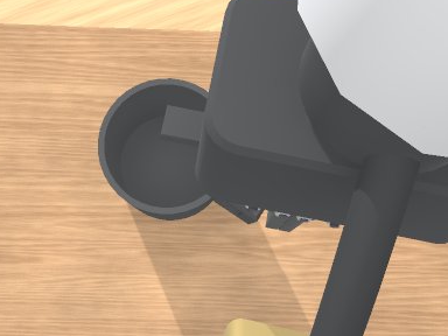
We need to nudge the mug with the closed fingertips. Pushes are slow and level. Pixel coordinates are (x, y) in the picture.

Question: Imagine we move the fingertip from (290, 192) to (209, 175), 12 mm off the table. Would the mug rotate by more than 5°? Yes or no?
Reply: No
